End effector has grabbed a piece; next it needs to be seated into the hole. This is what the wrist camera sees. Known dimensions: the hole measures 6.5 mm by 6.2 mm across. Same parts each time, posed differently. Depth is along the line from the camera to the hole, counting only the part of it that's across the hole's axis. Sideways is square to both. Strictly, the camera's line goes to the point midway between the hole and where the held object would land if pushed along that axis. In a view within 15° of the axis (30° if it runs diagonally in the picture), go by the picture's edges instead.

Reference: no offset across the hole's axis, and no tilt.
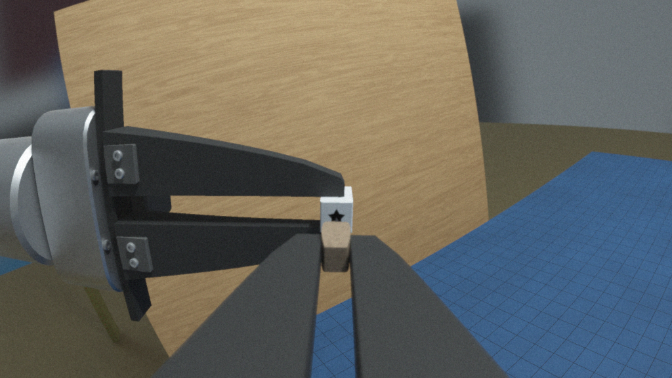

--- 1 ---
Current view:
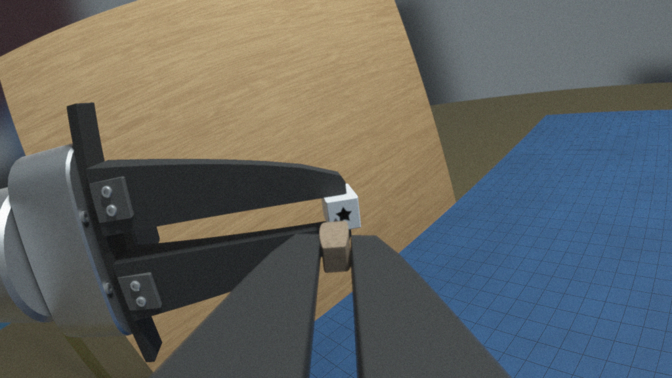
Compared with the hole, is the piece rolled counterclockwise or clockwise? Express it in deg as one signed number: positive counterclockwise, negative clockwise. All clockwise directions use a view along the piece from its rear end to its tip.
-2

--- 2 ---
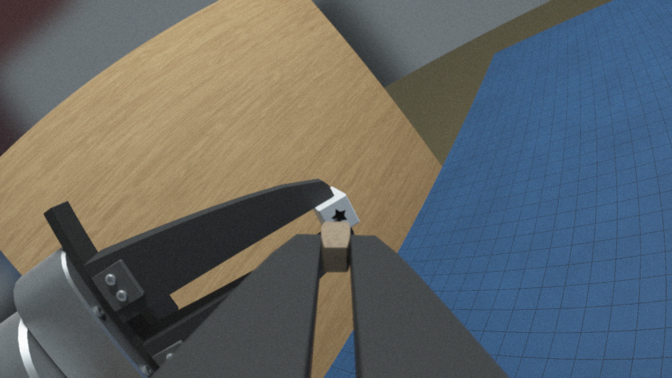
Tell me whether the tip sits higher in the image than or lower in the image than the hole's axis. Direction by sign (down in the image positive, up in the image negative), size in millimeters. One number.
1.1
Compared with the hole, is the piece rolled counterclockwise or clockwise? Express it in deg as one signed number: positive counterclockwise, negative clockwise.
-27

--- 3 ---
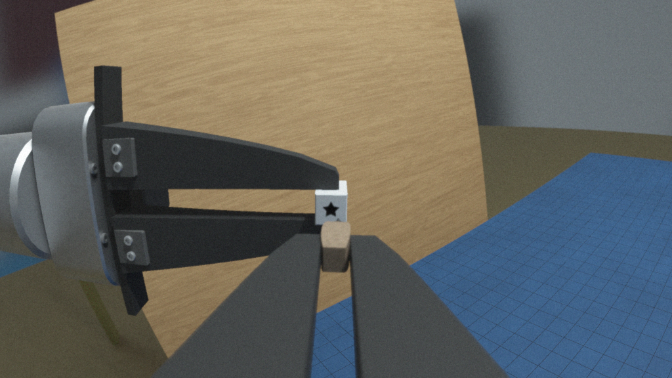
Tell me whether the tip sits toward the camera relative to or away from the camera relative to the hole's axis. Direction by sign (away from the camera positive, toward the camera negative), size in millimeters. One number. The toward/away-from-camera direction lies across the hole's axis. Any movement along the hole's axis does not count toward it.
2.3
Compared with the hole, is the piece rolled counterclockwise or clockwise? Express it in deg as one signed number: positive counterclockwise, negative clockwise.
0

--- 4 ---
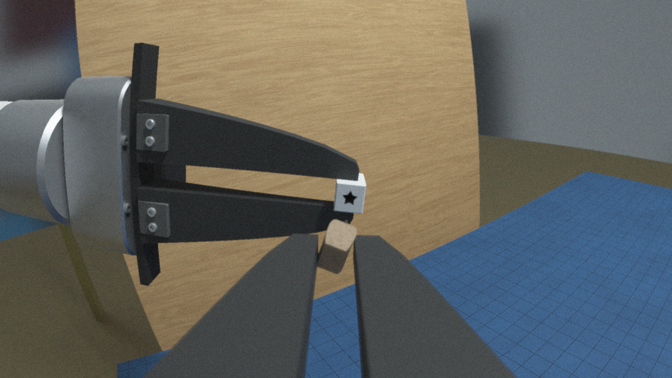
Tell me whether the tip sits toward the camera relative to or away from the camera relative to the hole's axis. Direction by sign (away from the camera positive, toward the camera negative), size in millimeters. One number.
3.2
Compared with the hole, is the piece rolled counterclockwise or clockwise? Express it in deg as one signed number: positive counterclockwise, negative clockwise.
-13

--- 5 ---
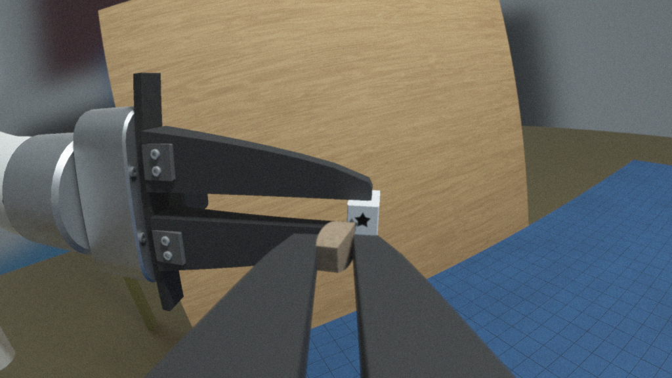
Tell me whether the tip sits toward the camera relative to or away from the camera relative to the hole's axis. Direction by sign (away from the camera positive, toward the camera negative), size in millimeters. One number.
-1.9
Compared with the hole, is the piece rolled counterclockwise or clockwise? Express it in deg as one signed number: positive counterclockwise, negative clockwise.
3
